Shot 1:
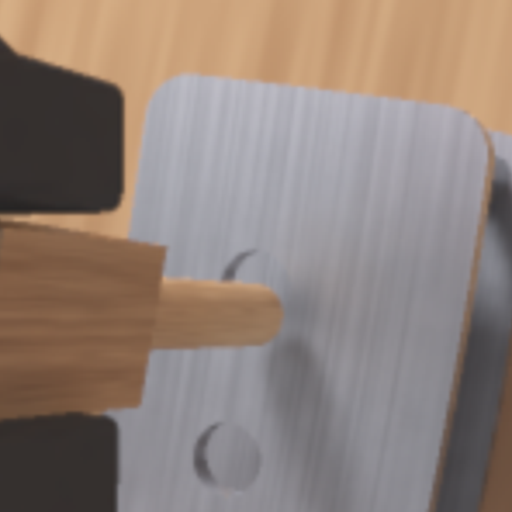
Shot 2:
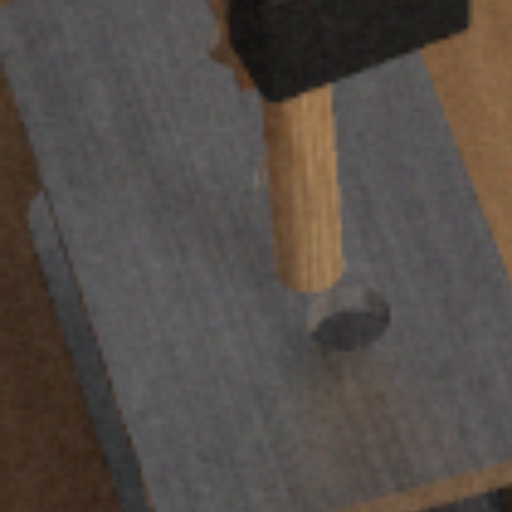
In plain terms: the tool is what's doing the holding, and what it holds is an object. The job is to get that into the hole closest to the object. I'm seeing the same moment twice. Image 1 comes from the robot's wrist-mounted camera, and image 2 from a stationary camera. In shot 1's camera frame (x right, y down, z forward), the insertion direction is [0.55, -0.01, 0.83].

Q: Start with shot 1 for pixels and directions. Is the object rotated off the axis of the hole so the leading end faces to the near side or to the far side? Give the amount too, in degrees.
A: near side, 1°
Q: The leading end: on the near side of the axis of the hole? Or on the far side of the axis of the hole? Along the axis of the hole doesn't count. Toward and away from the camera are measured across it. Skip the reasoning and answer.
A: near side
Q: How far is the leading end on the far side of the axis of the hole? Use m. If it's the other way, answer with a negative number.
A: -0.002
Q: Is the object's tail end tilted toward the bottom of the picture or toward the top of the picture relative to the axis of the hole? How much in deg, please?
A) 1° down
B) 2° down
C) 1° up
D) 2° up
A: D
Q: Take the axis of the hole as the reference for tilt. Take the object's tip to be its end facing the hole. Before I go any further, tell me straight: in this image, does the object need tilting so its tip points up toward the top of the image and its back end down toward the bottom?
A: Yes
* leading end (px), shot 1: [255, 315]
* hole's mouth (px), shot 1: [255, 287]
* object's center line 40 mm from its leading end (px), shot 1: [69, 312]
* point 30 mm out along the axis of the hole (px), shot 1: [138, 291]
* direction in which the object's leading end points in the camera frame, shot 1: [0.57, 0.03, 0.82]
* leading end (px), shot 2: [309, 268]
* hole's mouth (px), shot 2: [348, 318]
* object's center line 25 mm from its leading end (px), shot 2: [297, 108]
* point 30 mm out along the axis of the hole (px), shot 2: [324, 122]
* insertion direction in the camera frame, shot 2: [-0.07, 0.67, 0.74]
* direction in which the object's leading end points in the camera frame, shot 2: [-0.10, 0.66, 0.75]
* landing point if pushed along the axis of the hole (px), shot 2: [314, 307]
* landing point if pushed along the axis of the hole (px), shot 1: [274, 313]
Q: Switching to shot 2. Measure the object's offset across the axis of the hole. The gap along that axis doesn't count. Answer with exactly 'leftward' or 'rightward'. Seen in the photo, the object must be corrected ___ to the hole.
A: rightward
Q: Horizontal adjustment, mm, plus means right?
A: 3 mm
